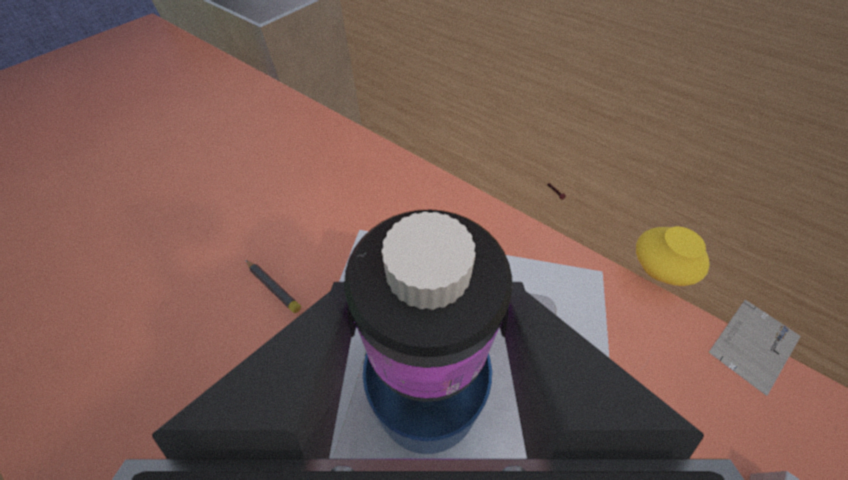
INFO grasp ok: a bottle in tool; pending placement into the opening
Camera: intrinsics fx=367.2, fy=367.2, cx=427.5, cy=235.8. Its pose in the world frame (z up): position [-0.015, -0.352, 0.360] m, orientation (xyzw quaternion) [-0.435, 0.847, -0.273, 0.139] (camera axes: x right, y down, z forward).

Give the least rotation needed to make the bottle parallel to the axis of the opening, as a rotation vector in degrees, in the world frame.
[0, 0, 0]
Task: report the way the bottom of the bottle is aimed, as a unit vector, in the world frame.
[0.00, 0.00, -1.00]
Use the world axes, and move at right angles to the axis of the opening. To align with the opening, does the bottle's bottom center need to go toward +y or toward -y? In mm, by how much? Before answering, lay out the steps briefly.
Move to the right ≈ 0.0 mm, along [-0.58, -0.81, 0.00]
Move away from the viewer ≈ -3.7 mm, along [0.81, -0.58, 0.00]
y: 0.0 × -0.81 + -3.7 × -0.58 = 2.1 mm
Answer: +y, 2.1 mm
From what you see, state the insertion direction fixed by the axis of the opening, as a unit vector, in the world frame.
[0.00, 0.00, -1.00]
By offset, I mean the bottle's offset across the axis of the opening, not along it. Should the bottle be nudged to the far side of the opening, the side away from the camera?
No
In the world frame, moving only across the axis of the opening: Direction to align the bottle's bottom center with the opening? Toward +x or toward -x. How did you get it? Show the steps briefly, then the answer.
Move to the right ≈ 0.0 mm, along [-0.58, -0.81, 0.00]
Move away from the viewer ≈ -3.7 mm, along [0.81, -0.58, 0.00]
x: 0.0 × -0.58 + -3.7 × 0.81 = -3.0 mm
Answer: -x
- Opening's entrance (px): [427, 367]
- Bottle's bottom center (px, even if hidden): [427, 338]
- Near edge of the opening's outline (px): [427, 437]
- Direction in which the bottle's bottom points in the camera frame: [-0.01, 0.58, 0.81]
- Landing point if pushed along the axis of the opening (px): [427, 360]
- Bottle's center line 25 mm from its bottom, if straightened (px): [427, 315]
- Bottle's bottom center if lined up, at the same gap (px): [427, 347]
